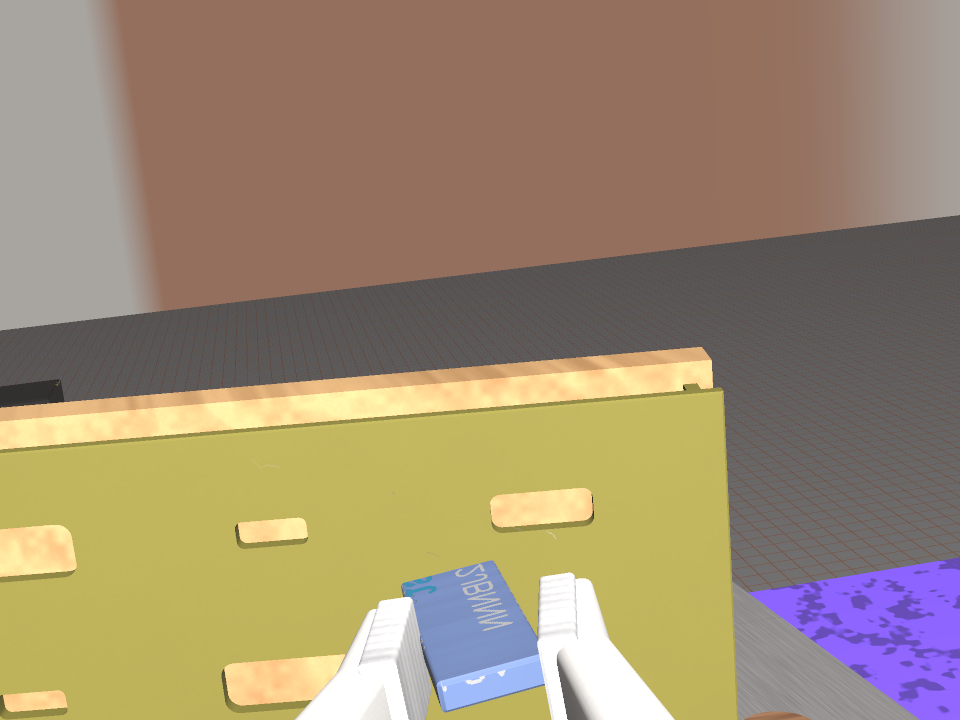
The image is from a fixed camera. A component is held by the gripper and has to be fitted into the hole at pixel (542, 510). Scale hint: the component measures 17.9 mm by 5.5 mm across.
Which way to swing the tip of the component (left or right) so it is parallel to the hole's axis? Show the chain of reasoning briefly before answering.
Tip at (449, 583)
30 mm back along its center line: (482, 654)
If it were straight, that would be at (444, 659)
The difference has a component of 37.4 px right
At about 6.15 px/mm, that's 37.4 / 6.15 = 6.1 mm
Its tail end leans asin(6.1 / 30) = 12° that way, so its tip points left
=> Right
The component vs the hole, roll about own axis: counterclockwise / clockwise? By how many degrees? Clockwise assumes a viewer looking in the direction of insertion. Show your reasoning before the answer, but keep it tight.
Across its tip, its midline runs from (406, 594) to (492, 572)
Matched to the hole, that would run from (405, 590) to (492, 576)
So it's rolled about 5° counterclockwise
=> 5 degrees counterclockwise
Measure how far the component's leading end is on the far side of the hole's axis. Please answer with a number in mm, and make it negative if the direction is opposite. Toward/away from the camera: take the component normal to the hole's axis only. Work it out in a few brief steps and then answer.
Tip at (449, 583), hole at (542, 510)
Gap along the axis ≈ 20.0 mm
Pushed straight in, it lands at (452, 542)
Its miss has a component of 29.1 px to the far side
Scale that way ≈ 4.68 px/mm
Offset = 29.1 / 4.68 = 6.2 mm
=> 6.2
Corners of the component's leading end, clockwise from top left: (404, 584), (490, 562), (494, 582), (408, 604)
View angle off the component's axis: 25 degrees
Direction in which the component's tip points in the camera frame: [-0.20, -0.22, 0.96]
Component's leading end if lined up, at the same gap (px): (547, 549)
